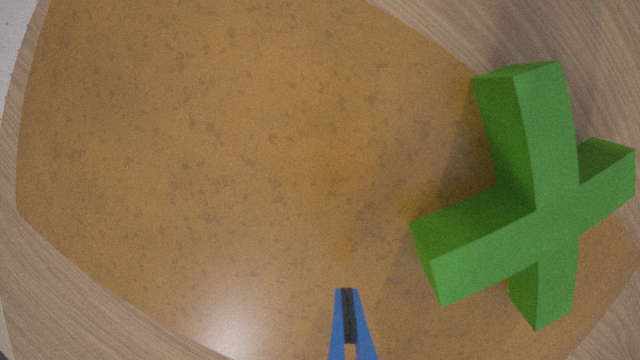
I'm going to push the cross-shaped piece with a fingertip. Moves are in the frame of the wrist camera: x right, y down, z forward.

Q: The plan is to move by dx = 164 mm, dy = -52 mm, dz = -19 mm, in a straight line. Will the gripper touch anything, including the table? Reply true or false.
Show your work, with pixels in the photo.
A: Path of the gripper's tip: (345, 293) to (627, 176)
Height above the table: 15 mm to 15 mm
After 30 mm, a finger hits the cross-shaped piece at (437, 288).
Answer: true

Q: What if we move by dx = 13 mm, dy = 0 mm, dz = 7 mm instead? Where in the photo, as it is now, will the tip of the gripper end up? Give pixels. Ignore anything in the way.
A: (372, 286)

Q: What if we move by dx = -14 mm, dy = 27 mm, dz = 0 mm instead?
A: (315, 345)
